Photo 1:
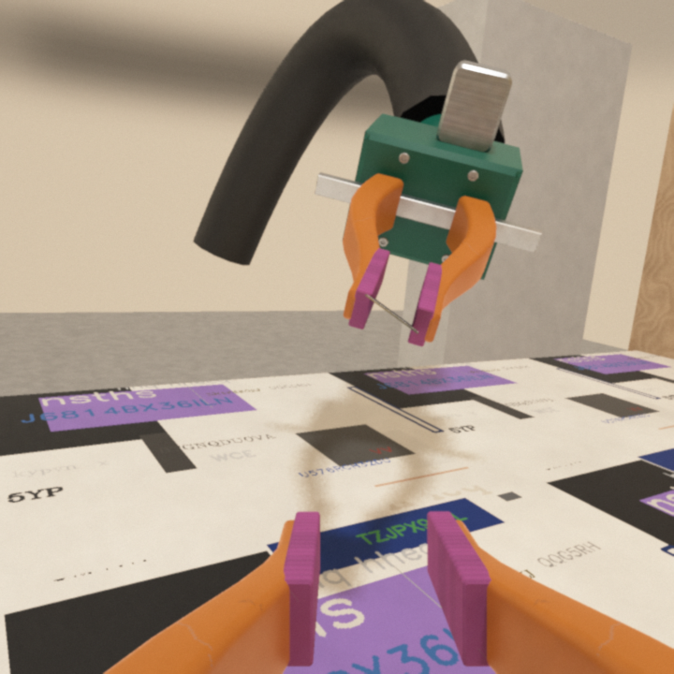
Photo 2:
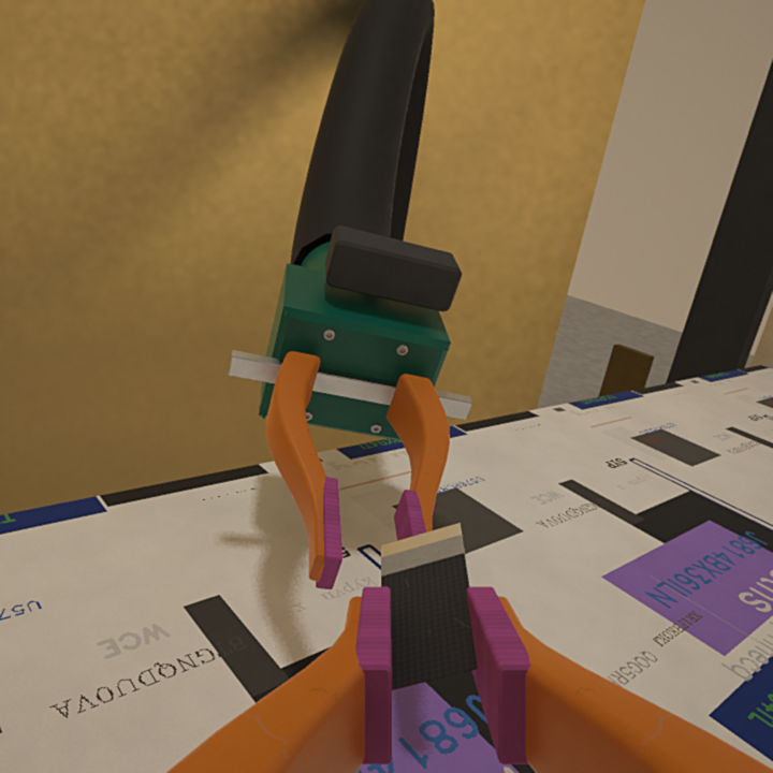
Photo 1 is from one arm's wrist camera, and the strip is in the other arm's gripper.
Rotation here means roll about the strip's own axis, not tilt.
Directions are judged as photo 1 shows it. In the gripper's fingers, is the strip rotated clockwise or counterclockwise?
Clockwise
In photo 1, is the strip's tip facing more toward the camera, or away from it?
Toward
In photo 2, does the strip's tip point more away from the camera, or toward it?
Away
